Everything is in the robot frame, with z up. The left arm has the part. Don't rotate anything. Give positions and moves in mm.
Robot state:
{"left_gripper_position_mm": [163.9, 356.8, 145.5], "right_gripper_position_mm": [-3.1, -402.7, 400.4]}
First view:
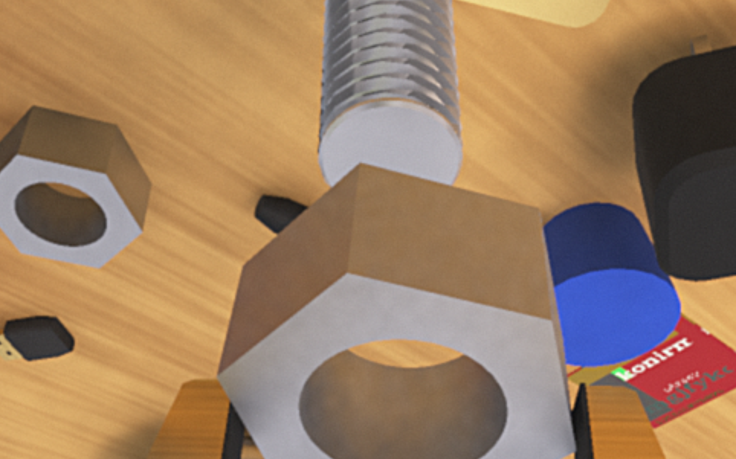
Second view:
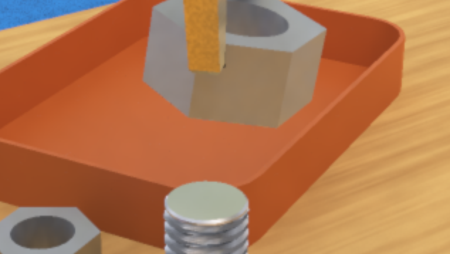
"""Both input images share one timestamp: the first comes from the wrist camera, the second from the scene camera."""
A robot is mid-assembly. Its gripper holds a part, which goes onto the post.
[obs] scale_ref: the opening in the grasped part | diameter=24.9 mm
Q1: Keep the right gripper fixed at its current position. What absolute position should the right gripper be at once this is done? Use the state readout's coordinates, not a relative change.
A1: [-3.1, -402.7, 400.4]
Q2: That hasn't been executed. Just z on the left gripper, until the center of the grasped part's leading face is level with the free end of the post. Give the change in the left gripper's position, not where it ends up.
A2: [0.0, 0.0, -34.2]
